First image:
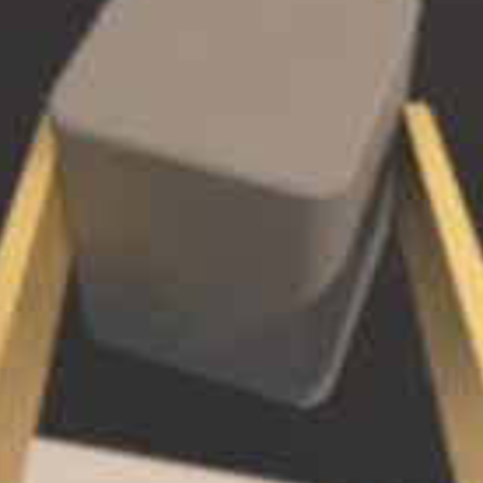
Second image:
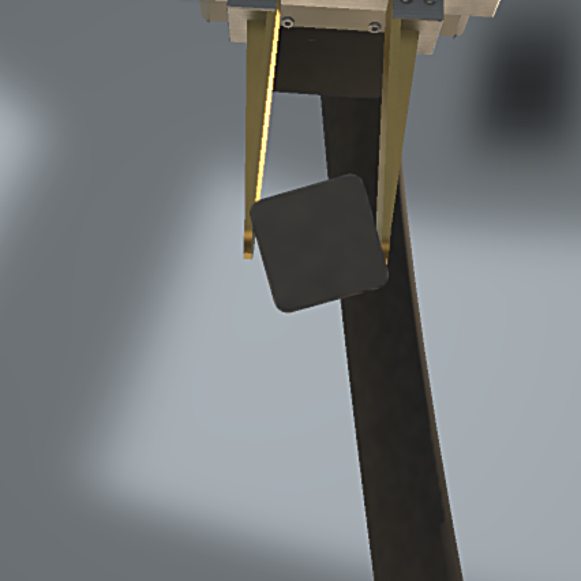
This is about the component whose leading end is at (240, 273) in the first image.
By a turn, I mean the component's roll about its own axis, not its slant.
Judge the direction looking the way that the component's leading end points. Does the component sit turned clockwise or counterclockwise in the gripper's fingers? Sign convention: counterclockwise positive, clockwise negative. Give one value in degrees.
-20.5
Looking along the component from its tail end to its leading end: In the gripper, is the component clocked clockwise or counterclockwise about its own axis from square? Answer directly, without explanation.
clockwise
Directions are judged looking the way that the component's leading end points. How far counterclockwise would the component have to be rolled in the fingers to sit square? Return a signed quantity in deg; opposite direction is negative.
20.5
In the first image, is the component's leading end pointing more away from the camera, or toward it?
away
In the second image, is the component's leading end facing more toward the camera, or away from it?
toward
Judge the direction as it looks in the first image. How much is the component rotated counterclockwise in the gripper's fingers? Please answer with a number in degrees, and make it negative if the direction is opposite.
-20.5
